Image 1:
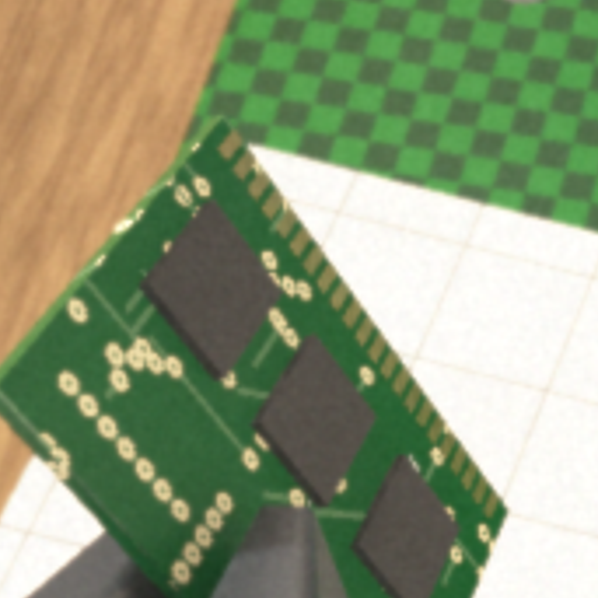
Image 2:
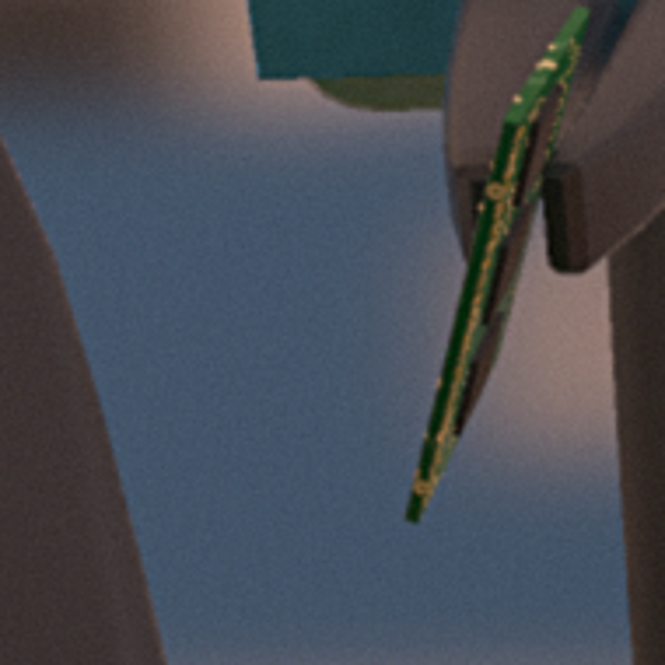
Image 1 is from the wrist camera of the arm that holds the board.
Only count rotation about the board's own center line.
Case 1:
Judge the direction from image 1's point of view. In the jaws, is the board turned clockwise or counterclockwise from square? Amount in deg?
counterclockwise, 18°
